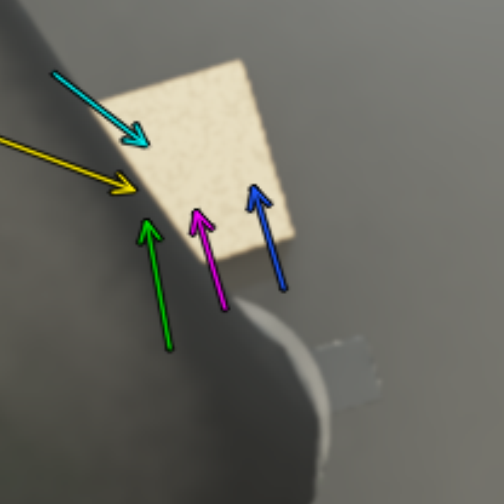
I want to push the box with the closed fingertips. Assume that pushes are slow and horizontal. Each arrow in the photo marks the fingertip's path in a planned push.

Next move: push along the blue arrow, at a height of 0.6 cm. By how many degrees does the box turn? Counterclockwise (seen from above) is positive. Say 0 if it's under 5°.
15
